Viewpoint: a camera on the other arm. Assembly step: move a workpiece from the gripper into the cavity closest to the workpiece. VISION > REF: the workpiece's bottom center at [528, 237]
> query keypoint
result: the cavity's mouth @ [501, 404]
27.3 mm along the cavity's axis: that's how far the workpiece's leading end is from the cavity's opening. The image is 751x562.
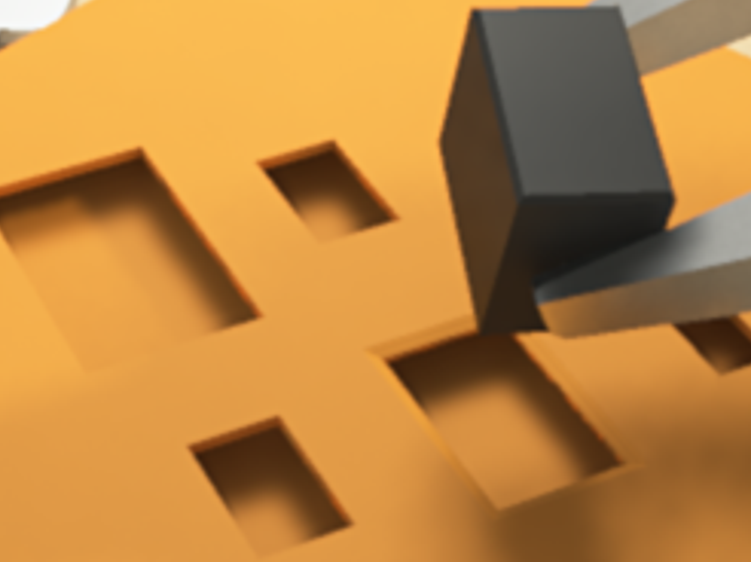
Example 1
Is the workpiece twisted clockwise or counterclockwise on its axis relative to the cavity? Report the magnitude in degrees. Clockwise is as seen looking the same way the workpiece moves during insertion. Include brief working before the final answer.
Across its bottom, its midline runs from [462, 239] to [593, 235]
Matched to the cavity, that would run from [469, 256] to [585, 218]
So it's rolled about 19° clockwise
Answer: clockwise, 19°
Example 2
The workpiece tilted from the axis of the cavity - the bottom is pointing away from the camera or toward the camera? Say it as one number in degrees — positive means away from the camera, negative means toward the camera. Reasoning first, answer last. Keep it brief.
If it were straight, the workpiece would be seen about 51° from end-on
It's seen about 40° from end-on
Its top leans 51 - 40 = 11° toward the camera, so its bottom points away from the camera
Answer: 11
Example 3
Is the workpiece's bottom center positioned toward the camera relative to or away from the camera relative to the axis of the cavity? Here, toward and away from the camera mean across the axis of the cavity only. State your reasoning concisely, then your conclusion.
Bottom at [528, 237], cavity at [501, 404]
Gap along the axis ≈ 27.3 mm
Pushed straight in, it lands at [511, 394]
Its miss has a component of 11.6 px away from the camera
Scale that way ≈ 5.14 px/mm
Offset = 11.6 / 5.14 = 2.3 mm
Answer: away
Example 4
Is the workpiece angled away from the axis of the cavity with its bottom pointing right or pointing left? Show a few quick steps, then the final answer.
Bottom at [528, 237]
20 mm back along its center line: [559, 135]
If it were straight, that would be at [541, 110]
The difference has a component of 20.6 px right
At about 8.39 px/mm, that's 20.6 / 8.39 = 2.5 mm
Its top leans asin(2.5 / 20) = 7° that way, so its bottom points left
Answer: left
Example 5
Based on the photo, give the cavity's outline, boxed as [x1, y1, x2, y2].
[381, 314, 627, 505]
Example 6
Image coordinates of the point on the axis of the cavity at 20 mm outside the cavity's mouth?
[512, 291]
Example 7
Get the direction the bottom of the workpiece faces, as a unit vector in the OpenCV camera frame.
[-0.09, 0.63, 0.77]
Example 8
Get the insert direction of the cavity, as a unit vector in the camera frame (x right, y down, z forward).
[0.00, 0.79, 0.62]
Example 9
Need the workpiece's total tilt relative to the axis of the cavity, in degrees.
14°
